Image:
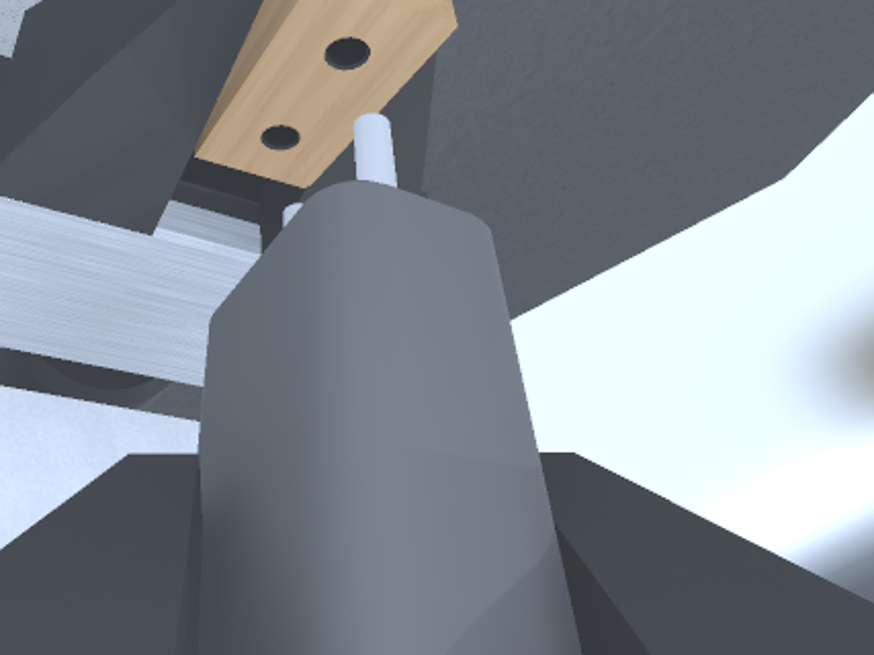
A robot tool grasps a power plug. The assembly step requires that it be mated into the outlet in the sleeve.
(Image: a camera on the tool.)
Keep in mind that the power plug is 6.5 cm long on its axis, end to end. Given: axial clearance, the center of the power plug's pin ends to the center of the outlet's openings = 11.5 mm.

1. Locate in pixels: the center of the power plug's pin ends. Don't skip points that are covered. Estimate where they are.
(332, 170)
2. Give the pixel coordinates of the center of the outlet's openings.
(311, 99)
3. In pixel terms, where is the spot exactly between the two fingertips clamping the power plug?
(346, 495)
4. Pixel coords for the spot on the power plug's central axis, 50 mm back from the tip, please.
(350, 609)
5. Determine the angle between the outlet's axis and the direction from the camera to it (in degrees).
48°
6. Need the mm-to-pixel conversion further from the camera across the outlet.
4.9
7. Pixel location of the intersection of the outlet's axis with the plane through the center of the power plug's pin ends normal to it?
(315, 165)
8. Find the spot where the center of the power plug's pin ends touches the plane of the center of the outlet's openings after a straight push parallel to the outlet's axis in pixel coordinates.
(328, 103)
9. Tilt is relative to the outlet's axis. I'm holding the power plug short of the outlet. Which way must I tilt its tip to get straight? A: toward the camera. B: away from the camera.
A
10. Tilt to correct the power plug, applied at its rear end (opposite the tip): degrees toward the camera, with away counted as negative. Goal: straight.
-5°
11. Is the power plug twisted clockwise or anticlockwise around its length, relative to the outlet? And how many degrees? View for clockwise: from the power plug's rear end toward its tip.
Anticlockwise, 1°
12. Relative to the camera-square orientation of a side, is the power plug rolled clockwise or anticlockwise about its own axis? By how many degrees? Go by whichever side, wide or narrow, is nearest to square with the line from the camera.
Clockwise, 31°
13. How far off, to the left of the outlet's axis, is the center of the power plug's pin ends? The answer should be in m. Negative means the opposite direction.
-0.002
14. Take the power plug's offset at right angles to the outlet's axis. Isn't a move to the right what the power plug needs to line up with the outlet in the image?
No
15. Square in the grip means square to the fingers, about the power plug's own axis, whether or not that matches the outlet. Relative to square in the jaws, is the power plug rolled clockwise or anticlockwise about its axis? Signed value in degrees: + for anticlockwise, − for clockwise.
-24
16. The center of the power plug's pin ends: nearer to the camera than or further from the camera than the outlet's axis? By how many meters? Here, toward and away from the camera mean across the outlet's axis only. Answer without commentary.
Further, 0.001 m
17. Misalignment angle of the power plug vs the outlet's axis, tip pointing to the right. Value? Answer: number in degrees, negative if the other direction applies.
1
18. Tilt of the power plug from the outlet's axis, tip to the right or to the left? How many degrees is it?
Right, 1°
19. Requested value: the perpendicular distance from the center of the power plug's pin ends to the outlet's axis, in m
0.003 m
